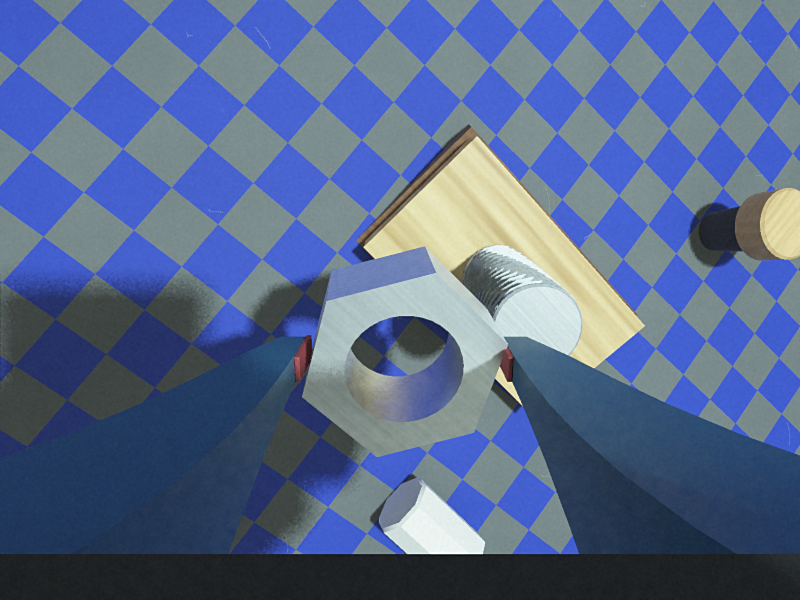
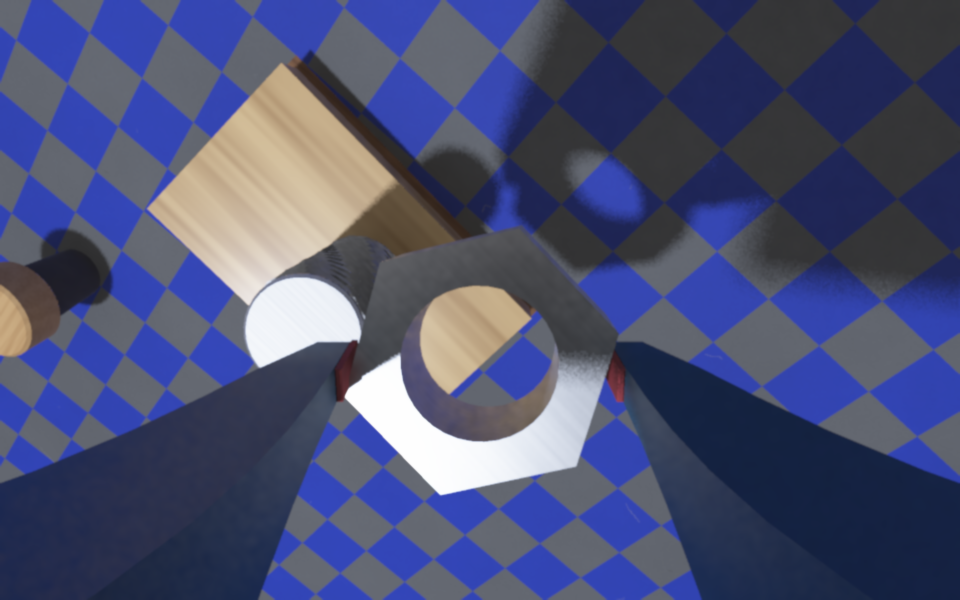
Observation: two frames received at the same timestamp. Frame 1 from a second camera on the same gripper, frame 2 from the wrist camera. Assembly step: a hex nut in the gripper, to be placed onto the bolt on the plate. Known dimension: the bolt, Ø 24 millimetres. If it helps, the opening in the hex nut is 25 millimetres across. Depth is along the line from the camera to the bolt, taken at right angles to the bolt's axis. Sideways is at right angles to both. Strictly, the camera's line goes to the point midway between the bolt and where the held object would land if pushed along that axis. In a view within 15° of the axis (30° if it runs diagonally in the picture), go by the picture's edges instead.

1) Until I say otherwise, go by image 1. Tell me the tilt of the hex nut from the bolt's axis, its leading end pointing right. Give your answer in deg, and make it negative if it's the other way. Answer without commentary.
-1

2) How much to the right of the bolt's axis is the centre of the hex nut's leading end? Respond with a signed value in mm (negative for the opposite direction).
-32

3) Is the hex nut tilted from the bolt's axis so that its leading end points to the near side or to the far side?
Near side

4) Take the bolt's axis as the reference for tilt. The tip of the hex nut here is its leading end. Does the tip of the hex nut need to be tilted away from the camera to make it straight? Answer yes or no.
yes

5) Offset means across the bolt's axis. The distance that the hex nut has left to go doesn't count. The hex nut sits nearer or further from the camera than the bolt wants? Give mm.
Nearer, 14 mm.
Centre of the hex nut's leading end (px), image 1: [398, 331]
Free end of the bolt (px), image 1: [537, 328]
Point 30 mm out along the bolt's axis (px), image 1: [577, 378]
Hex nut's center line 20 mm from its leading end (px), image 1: [404, 370]
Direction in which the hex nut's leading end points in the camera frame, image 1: [-0.07, -0.36, 0.93]
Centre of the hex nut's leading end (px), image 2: [487, 340]
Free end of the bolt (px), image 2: [303, 334]
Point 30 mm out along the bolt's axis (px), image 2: [249, 387]
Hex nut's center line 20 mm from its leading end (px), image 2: [479, 364]
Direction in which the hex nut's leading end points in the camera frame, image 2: [0.07, -0.13, 0.99]
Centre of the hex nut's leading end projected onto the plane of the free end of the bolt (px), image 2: [487, 337]
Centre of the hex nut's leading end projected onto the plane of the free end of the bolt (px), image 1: [398, 328]

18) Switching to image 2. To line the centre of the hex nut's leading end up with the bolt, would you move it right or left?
Left

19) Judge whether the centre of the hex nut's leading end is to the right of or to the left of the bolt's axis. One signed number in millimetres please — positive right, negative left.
31
